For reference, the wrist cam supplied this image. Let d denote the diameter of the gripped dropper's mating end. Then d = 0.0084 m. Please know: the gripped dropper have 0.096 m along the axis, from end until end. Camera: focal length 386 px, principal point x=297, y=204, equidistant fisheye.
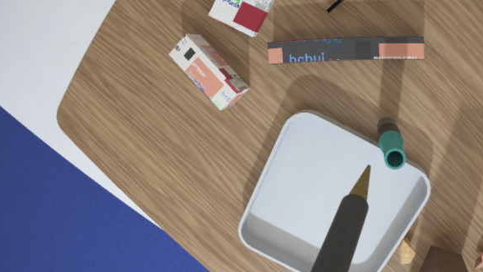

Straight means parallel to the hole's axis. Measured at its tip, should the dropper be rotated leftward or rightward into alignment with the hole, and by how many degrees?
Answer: Leftward, 9°

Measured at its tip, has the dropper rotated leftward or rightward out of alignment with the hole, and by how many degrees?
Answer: Rightward, 9°

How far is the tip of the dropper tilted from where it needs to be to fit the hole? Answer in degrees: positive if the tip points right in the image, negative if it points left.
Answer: +9°

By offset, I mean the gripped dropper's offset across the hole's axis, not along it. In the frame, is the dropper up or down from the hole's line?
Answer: It's up from the line in the frame.

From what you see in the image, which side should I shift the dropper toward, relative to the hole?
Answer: The right

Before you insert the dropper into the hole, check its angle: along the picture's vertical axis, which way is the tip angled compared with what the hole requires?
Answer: Up

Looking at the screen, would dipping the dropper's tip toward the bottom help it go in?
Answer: Yes

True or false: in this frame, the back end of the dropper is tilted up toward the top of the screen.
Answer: False
